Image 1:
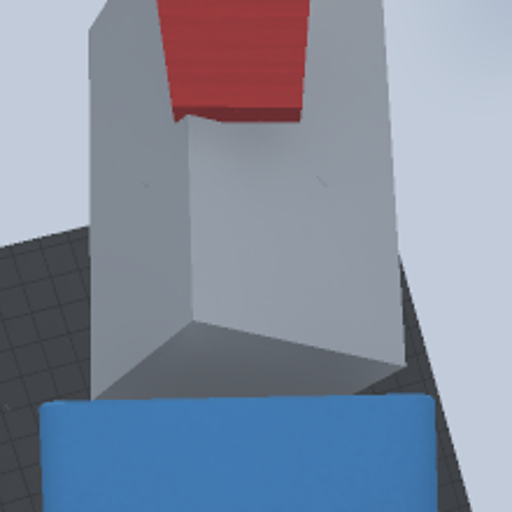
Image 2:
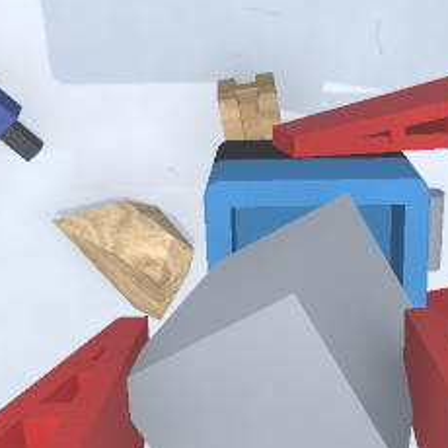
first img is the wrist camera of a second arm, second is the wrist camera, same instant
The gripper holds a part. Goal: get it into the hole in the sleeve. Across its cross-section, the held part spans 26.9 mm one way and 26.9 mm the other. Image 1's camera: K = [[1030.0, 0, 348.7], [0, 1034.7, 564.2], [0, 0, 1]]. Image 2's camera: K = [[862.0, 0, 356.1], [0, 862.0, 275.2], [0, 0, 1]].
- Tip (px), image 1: [244, 384]
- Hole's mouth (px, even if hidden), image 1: [241, 418]
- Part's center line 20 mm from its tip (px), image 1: [239, 225]
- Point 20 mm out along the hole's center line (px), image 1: [234, 245]
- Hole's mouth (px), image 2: [319, 287]
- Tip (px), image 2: [319, 292]
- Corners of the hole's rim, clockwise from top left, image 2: [230, 207], [405, 204], [401, 362], [237, 367]
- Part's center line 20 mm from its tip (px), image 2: [299, 337]
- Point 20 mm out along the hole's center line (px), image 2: [326, 331]
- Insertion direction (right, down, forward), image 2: [-0.10, -0.33, 0.94]
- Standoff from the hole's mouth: 4 mm
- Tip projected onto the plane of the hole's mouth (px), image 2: [318, 285]
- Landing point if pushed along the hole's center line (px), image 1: [245, 418]
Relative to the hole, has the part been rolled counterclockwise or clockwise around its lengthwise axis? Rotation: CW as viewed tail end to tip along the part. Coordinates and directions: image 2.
Counterclockwise
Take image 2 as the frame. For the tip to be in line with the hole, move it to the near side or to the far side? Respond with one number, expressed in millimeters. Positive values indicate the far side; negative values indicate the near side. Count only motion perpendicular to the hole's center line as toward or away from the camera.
+1
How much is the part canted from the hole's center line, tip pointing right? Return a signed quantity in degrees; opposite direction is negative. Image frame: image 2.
+12
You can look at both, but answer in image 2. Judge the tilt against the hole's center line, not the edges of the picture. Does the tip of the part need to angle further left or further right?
Further left
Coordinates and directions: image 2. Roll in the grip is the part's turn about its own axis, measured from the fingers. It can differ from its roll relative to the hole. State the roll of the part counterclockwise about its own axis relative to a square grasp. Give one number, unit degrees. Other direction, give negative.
+30
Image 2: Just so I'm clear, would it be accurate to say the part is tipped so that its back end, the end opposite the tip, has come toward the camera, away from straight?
Yes
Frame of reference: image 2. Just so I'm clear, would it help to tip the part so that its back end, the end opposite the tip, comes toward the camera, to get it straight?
No
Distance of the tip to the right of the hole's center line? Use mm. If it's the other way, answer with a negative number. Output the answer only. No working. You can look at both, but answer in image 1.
+1
